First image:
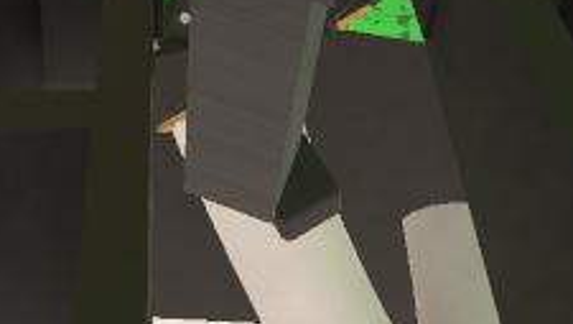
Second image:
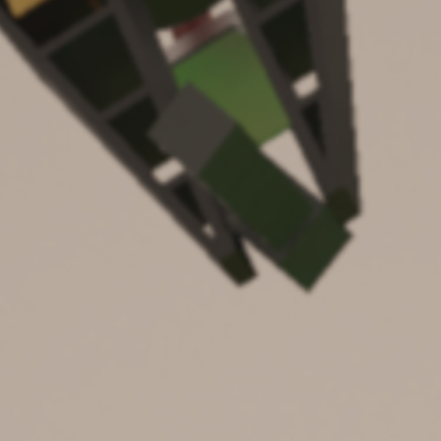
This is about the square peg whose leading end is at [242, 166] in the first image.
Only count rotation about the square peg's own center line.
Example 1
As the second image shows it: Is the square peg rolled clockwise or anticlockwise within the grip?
Anticlockwise
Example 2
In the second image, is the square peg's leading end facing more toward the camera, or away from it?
Toward
